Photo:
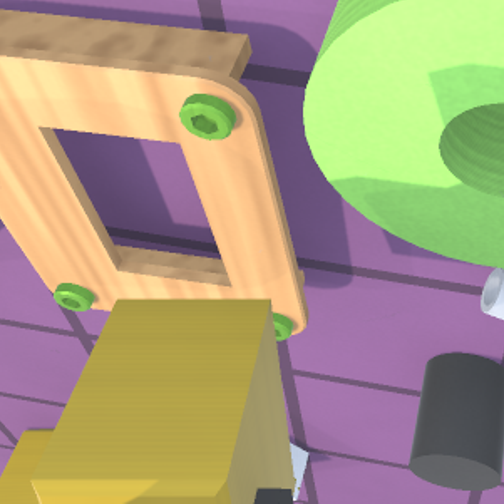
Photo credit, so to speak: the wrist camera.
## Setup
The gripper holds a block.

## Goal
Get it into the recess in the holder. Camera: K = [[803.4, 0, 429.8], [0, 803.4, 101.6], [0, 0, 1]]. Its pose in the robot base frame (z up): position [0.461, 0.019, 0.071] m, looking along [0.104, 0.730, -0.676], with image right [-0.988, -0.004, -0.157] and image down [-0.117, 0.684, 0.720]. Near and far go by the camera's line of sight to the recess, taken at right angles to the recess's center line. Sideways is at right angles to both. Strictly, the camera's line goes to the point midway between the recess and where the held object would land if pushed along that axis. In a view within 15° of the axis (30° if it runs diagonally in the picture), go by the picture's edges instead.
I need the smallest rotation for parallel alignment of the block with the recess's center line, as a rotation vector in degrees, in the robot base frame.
[-17, 9, 0]

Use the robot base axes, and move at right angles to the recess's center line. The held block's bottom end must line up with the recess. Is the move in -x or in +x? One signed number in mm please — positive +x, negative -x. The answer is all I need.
18.6

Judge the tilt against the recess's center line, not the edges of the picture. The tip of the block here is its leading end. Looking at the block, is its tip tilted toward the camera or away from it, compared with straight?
away

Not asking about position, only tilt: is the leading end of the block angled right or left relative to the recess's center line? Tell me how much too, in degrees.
left, 1°

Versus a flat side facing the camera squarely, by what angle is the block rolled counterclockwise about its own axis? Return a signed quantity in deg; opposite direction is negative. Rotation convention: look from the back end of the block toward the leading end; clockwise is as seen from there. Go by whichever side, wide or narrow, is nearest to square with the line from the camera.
18

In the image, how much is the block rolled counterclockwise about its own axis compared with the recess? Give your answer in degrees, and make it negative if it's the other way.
1

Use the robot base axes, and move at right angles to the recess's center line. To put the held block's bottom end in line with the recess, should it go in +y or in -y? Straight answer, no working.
-y

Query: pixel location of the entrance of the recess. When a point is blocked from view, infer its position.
[144, 214]

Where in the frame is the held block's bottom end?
[215, 393]

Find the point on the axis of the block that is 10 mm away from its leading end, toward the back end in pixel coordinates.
[195, 464]

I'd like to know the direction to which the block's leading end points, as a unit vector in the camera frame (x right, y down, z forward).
[0.00, -0.49, 0.87]

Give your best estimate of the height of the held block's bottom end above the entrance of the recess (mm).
23.3 mm

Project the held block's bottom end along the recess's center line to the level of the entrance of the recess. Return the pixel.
[270, 237]
